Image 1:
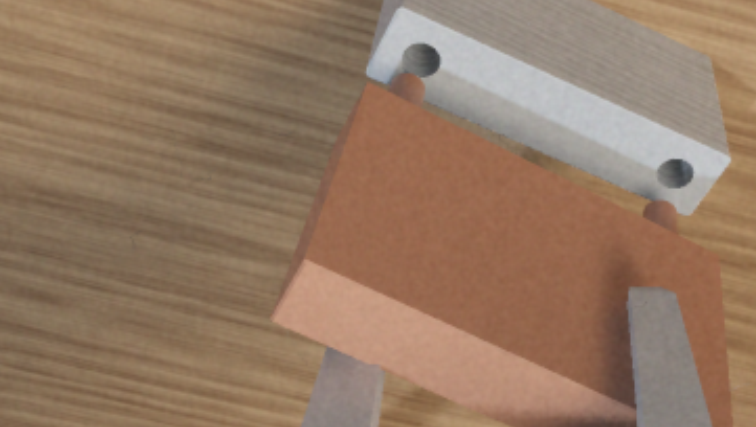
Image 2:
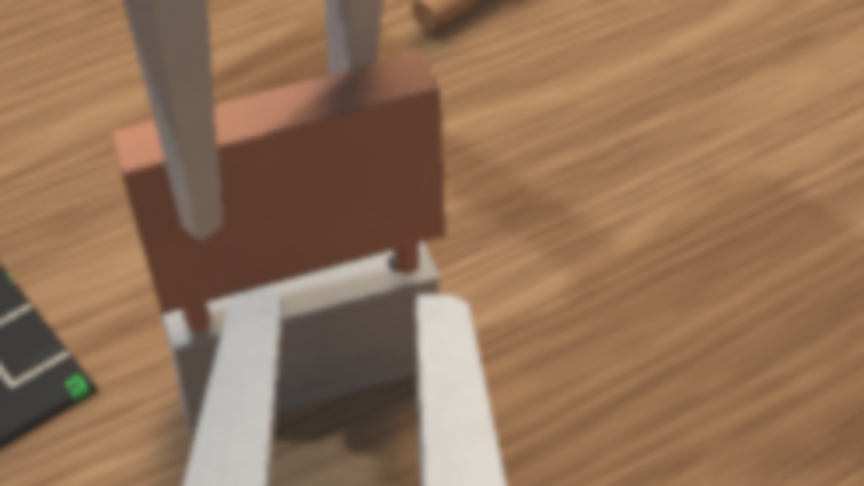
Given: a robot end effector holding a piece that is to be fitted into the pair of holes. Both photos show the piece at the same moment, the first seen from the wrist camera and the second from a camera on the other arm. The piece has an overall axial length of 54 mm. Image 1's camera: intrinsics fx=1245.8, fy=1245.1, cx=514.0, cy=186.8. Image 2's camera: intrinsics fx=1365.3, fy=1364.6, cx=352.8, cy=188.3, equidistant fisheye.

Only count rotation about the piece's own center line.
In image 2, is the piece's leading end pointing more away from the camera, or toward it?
away
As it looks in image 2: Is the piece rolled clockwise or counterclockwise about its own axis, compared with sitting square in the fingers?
clockwise
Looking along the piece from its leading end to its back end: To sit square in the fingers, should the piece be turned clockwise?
yes
